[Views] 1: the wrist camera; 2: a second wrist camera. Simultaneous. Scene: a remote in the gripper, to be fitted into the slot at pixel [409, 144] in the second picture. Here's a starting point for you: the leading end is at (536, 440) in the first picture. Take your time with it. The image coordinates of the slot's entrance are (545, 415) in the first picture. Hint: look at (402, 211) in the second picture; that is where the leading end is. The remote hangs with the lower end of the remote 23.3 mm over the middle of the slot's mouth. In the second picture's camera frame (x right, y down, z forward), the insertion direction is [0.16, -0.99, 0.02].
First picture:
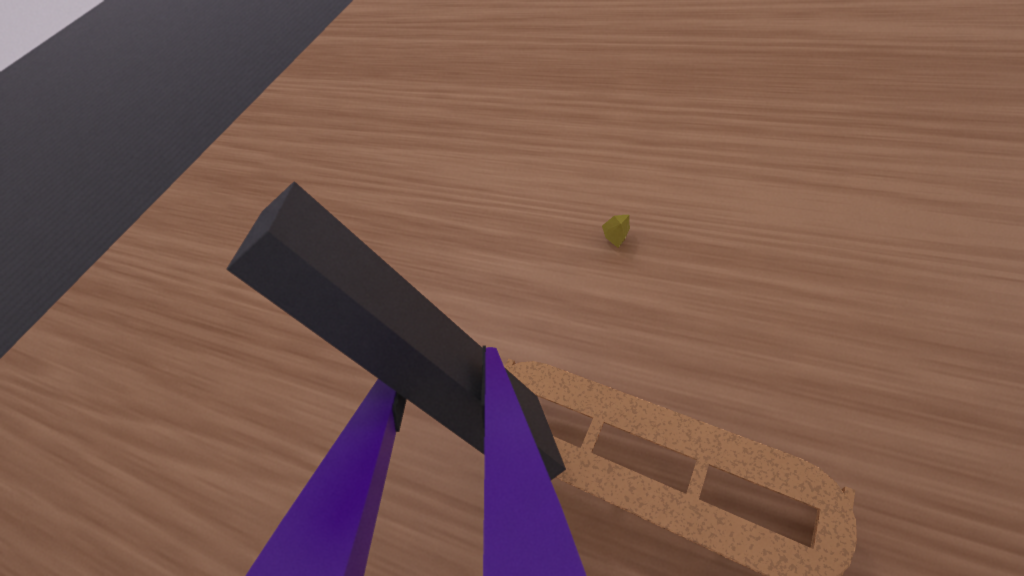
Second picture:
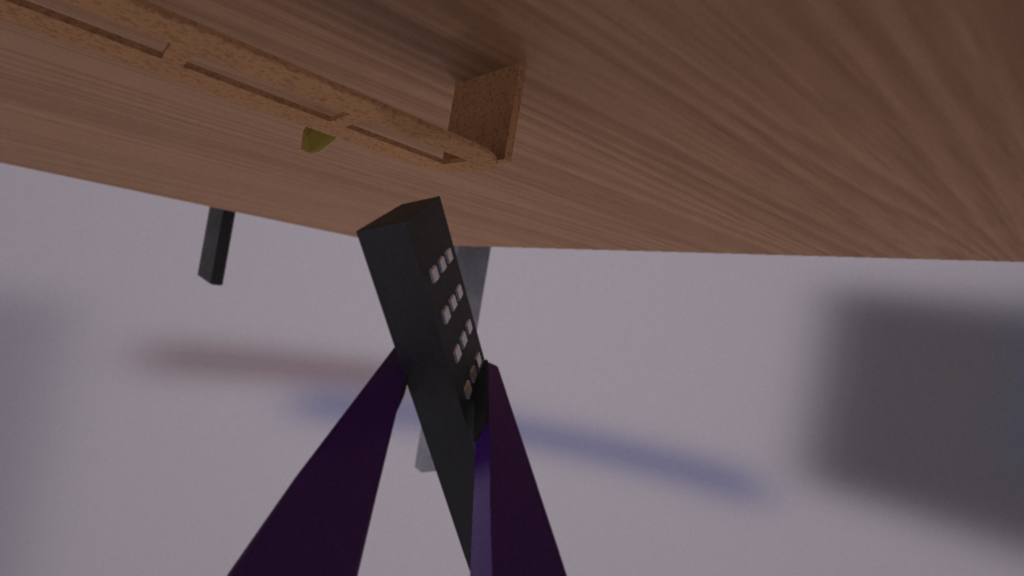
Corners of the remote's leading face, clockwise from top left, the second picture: (355, 230), (401, 204), (439, 195), (404, 220)
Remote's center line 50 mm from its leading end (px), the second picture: (449, 369)

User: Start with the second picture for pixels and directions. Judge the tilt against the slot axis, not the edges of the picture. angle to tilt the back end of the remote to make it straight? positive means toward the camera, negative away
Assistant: +15°

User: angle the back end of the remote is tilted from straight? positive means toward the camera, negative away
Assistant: -15°
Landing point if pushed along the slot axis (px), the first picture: (545, 459)

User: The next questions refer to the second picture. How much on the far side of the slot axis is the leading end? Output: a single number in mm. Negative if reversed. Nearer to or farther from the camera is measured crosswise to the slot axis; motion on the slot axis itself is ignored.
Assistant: -18.1
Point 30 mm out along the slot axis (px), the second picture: (393, 239)
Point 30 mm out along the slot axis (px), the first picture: (534, 385)
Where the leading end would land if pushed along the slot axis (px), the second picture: (416, 129)

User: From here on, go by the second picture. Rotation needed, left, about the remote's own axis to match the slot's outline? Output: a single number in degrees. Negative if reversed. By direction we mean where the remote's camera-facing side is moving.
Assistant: 40

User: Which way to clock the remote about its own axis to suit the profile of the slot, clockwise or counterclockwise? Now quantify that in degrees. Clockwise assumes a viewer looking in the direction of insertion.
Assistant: Counterclockwise, 40°

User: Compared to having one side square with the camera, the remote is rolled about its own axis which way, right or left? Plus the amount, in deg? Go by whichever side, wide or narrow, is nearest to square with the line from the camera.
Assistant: Left, 20°
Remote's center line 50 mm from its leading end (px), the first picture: (442, 363)

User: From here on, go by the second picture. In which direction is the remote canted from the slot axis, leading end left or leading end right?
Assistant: Left

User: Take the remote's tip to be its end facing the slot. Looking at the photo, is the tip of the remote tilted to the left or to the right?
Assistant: To the left.

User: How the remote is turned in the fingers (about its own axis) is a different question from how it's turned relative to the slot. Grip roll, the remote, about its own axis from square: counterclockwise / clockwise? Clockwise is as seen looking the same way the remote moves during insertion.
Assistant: Counterclockwise

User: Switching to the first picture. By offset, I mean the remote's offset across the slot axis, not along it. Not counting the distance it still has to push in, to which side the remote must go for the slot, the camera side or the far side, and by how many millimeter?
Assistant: To the far side, 16.8 mm.

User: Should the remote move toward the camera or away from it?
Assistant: away

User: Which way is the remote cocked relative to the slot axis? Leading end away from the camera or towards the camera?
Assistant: Towards
